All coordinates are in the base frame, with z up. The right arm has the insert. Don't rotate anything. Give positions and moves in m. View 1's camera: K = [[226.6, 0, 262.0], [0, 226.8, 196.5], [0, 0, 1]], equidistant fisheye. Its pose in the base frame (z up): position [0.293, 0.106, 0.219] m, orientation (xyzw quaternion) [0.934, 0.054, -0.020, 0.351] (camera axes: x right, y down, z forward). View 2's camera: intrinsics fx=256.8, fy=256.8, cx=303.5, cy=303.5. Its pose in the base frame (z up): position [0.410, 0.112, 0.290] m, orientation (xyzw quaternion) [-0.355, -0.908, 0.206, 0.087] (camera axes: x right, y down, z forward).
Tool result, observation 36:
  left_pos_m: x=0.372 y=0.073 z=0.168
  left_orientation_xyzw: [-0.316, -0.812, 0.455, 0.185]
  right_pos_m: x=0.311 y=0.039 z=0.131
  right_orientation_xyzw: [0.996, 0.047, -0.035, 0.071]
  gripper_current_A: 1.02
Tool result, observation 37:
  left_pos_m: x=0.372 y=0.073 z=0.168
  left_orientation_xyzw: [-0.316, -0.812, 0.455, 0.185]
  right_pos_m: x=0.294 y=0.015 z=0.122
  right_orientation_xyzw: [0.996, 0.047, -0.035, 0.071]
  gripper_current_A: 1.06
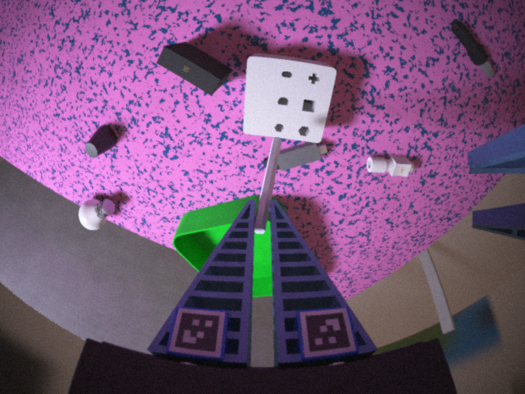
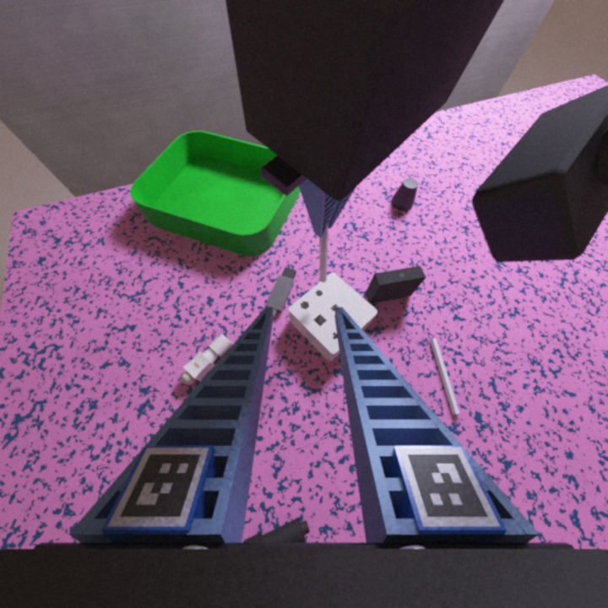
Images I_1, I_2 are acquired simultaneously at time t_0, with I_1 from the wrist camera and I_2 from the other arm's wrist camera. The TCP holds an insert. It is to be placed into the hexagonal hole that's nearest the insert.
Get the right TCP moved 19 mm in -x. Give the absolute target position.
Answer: x=0.275 y=0.015 z=0.122

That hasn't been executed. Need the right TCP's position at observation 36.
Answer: x=0.311 y=0.039 z=0.131

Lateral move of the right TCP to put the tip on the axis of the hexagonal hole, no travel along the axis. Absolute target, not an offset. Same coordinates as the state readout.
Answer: x=0.296 y=0.013 z=0.122

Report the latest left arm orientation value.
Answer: [-0.316, -0.812, 0.455, 0.185]
